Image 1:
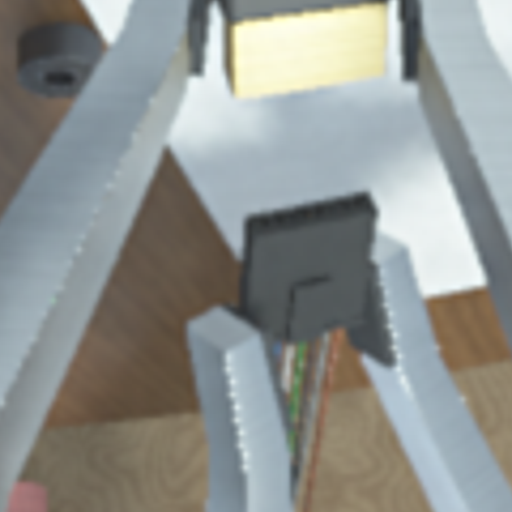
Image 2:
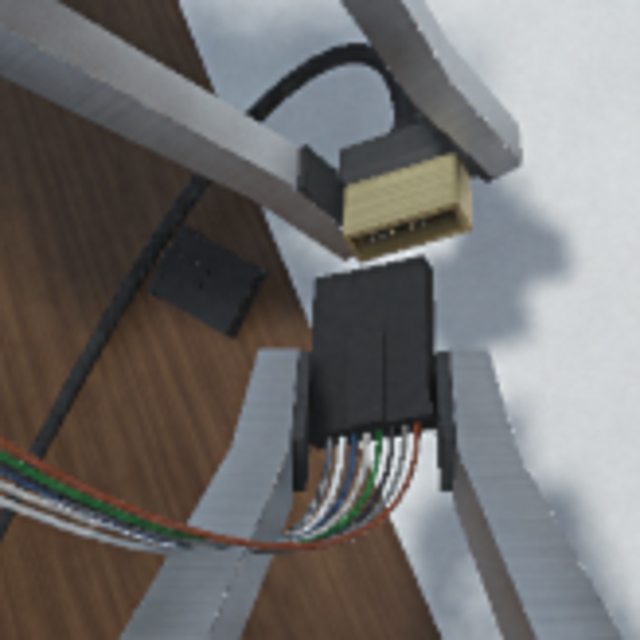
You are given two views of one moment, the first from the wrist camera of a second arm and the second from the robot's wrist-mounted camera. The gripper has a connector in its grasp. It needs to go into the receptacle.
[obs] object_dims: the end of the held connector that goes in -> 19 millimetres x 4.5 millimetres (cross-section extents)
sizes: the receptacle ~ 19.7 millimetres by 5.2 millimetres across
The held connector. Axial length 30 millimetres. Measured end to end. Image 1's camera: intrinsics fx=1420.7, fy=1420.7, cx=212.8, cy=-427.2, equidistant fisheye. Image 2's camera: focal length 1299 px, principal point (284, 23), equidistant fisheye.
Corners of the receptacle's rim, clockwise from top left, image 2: (350, 239), (453, 208), (464, 227), (362, 257)
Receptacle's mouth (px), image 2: (407, 233)
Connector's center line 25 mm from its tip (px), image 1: (300, 309)
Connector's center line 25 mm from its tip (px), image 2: (373, 406)
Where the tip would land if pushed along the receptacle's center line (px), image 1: (315, 119)
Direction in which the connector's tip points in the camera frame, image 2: [0.04, -0.70, 0.72]
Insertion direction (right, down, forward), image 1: [-0.02, -0.95, -0.31]
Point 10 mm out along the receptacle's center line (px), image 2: (406, 275)

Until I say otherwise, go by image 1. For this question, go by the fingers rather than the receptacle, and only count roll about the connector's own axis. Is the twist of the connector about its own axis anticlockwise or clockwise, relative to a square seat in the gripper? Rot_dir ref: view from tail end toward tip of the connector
Anticlockwise
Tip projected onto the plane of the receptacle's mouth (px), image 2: (376, 195)

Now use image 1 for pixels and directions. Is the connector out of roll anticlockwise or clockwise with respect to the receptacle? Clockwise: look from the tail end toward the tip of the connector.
Clockwise
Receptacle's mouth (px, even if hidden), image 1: (303, 70)
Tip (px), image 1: (312, 213)

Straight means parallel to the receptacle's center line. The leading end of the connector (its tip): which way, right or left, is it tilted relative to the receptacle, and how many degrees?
Right, 3°

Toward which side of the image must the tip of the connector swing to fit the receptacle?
Left
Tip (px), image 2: (373, 272)
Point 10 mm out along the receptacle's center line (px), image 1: (302, 123)

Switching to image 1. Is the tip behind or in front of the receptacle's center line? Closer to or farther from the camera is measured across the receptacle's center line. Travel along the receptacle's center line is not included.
In front

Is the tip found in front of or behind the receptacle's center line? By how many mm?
In front, 10.9 mm

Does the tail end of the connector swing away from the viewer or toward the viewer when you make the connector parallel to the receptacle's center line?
Toward

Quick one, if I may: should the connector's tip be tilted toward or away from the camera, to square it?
Away
